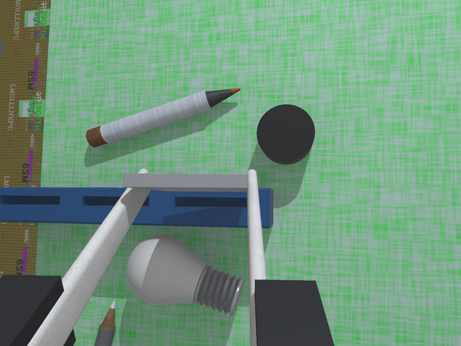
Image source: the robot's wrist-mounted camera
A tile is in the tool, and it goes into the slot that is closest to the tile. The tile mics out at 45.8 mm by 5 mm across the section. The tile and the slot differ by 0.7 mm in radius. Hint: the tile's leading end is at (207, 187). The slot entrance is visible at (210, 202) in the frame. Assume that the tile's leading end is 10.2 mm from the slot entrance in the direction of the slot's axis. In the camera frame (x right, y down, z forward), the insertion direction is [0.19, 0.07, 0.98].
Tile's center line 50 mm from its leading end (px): (196, 184)
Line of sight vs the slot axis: 13°
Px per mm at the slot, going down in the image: 1.6
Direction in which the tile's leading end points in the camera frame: [0.04, 0.07, 1.00]
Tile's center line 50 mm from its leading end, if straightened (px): (180, 183)
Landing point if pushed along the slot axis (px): (211, 187)

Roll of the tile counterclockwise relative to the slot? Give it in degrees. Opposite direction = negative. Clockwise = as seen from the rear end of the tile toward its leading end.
0

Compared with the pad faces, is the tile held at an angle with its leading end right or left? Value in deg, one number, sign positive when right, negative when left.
0

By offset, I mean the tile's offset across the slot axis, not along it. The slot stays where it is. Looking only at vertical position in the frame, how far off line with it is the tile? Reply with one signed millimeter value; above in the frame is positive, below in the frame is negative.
+8.9 mm

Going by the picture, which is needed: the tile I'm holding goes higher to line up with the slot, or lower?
lower

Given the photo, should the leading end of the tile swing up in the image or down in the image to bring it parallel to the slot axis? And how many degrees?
0°
